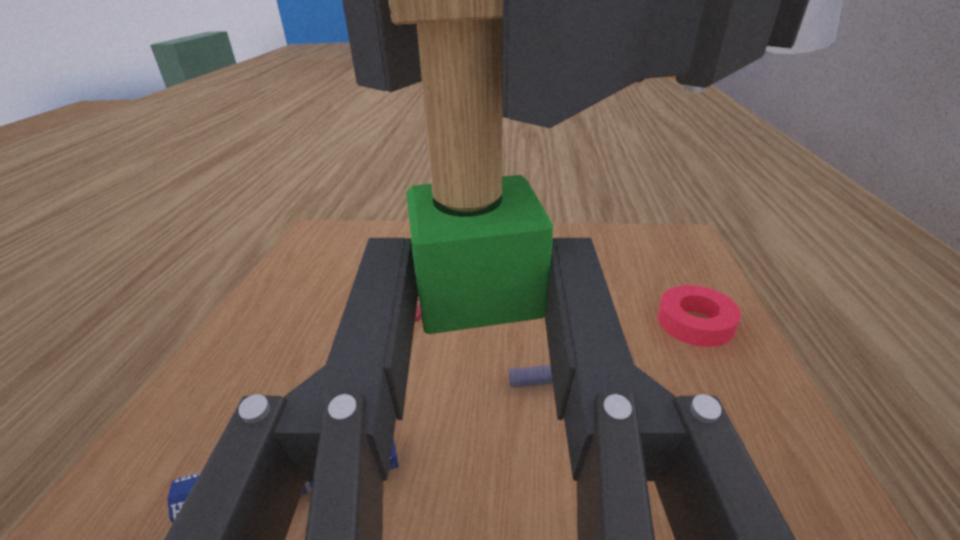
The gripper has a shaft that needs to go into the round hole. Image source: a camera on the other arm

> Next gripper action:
It's lined up and straight, so guide it straight in.
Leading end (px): (467, 198)
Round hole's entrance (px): (467, 199)
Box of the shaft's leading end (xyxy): [441, 186, 493, 211]
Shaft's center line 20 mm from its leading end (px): (463, 115)
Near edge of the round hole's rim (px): (468, 216)
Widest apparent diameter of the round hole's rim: 70 px
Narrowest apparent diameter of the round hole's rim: 34 px
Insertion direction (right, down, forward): [0.02, 0.80, 0.60]
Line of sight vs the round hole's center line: 61.7°
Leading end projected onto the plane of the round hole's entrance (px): (467, 199)
